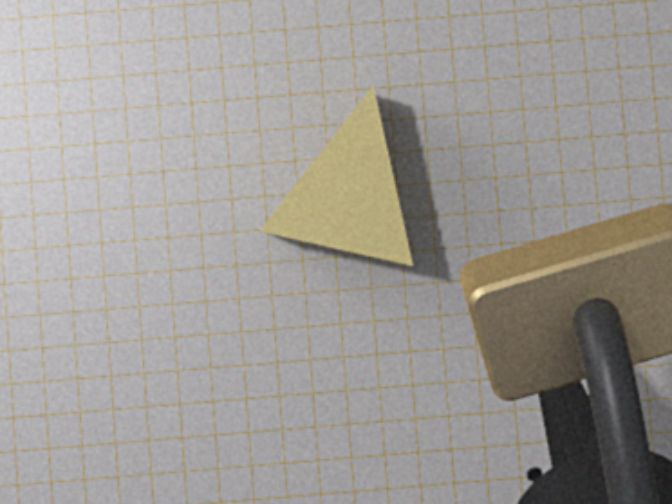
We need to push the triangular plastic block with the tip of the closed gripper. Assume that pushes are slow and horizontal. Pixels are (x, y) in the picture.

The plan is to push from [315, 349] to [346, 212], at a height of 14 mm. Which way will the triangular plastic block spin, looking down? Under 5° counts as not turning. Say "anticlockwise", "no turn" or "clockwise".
no turn
